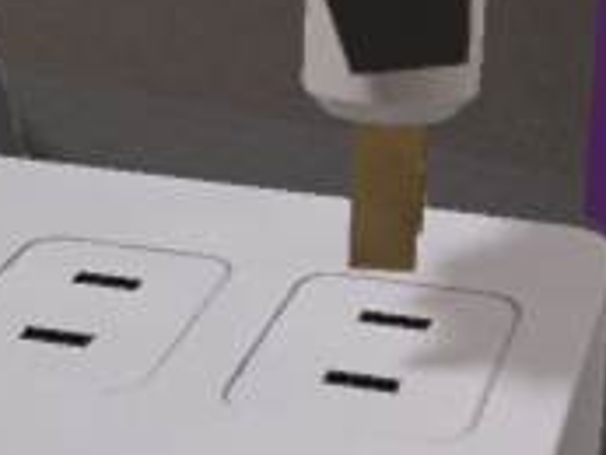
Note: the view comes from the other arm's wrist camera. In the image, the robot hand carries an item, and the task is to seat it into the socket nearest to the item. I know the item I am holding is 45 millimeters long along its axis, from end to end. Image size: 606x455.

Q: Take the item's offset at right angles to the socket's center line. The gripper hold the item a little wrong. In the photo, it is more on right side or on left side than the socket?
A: Right side
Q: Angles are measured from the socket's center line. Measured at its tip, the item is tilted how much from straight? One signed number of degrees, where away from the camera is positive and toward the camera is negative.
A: -9°
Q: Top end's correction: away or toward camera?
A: toward
